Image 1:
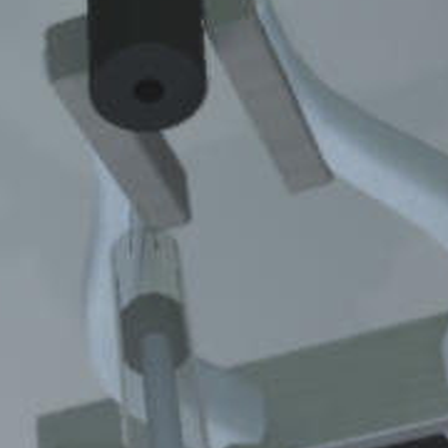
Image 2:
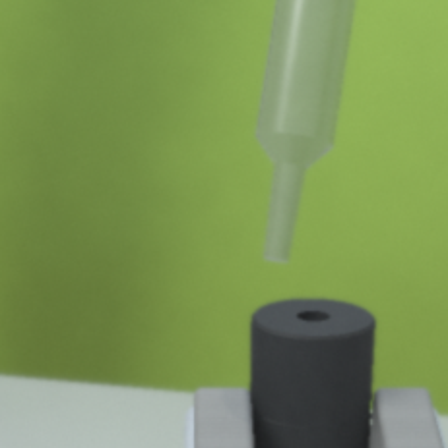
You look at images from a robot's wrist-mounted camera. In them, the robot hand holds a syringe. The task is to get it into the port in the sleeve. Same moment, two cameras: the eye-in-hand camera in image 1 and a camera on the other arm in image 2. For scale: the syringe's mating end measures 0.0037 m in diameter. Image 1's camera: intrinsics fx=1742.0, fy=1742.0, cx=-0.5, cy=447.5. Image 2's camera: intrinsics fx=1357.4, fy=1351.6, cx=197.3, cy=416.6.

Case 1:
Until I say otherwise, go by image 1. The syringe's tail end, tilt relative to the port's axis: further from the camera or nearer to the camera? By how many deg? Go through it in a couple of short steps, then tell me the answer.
If it were straight, the syringe would be seen about 46° from end-on
It's seen about 24° from end-on
Its tail end leans 46 - 24 = 22° nearer to the camera, so its tip points further from the camera
=> Nearer, 22°
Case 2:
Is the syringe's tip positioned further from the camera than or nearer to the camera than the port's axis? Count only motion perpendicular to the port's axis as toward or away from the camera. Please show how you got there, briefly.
Image 1: tip at (140, 212), port at (148, 90)
Image 2: tip at (275, 260), port at (313, 316)
Let g be the gap along the axis, d the offset away from image 1's camera, and s the offset to the right in image 1
s ≈ -1.8 mm
In image 1 it looks 16.2 mm out along the axis: 0.68 g + 0.74 d = 16.2
In image 2 it looks 6.5 mm out along the axis: 0.95 g - 0.31 d - 0.07 s = 6.5
Solving: g = 10.7 mm, d = 12.1 mm
=> Further
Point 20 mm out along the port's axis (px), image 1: (153, 198)
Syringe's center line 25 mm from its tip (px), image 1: (149, 295)
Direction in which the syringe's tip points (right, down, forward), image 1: [0.02, -0.53, 0.85]
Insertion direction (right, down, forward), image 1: [0.02, -0.81, 0.59]
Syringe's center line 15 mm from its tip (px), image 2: (295, 133)
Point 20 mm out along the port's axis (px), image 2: (318, 161)
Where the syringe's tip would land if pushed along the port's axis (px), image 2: (273, 345)
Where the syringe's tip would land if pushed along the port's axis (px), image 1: (137, 157)
